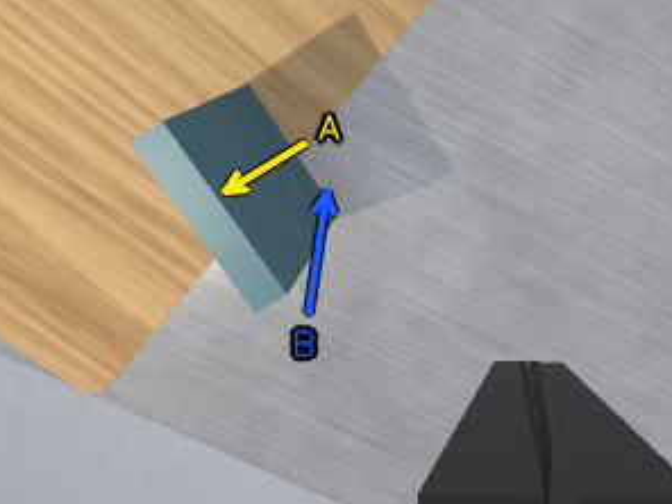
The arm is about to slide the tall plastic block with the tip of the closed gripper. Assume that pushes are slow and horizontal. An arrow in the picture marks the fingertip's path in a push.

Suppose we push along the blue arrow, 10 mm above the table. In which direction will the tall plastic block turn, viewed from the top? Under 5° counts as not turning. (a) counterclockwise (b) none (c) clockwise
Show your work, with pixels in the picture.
The push goes from (308, 312) to (326, 192).
In the picture, it goes mostly up.
The center of mass is at (251, 184). Projected to the push's height, it's at (274, 164).
The push's line passes right of the center of mass.
Pushing up, right of the center of mass, turns it counterclockwise.
Answer: a
